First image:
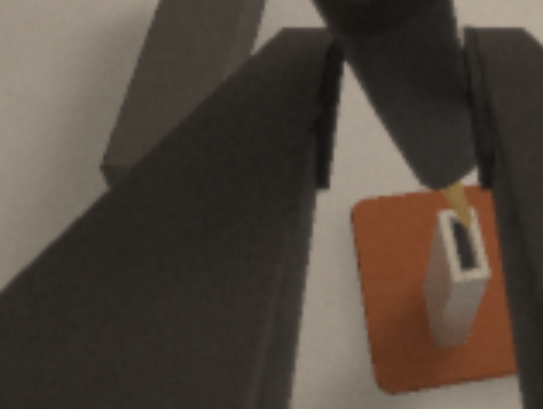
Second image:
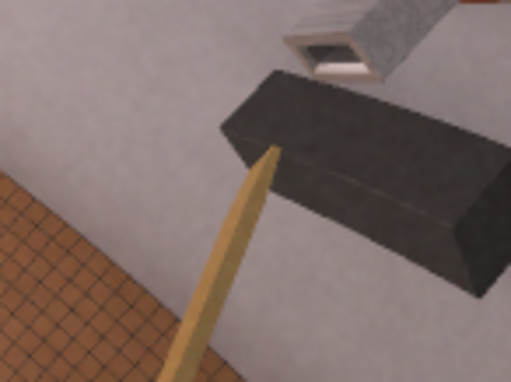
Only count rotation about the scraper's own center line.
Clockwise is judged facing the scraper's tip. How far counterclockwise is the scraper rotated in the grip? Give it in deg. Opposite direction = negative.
-31.7
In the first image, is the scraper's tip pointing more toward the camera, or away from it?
Away
